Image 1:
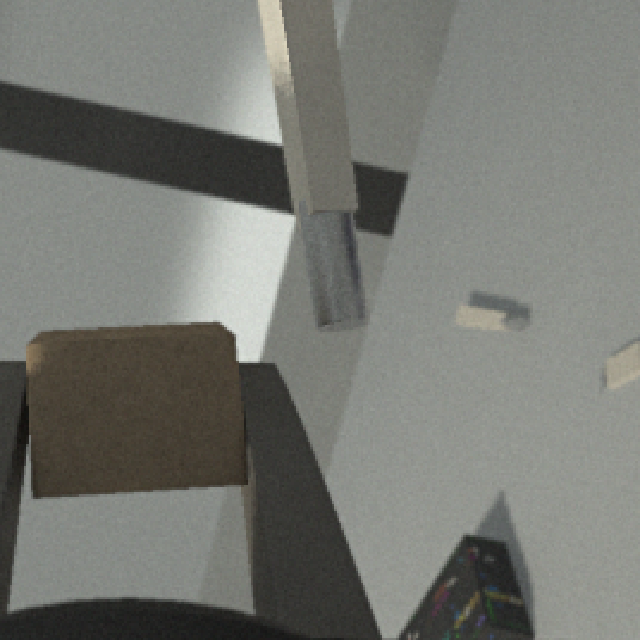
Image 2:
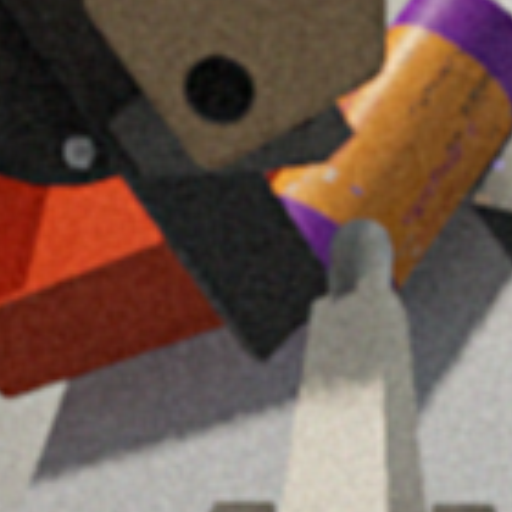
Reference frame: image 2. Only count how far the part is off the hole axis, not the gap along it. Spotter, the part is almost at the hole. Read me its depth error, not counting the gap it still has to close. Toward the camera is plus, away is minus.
-18.0 mm
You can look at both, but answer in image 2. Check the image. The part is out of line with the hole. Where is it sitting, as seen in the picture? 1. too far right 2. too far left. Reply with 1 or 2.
1
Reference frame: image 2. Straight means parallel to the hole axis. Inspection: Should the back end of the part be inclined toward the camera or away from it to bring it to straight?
The back end should be inclined 2° away from the camera.
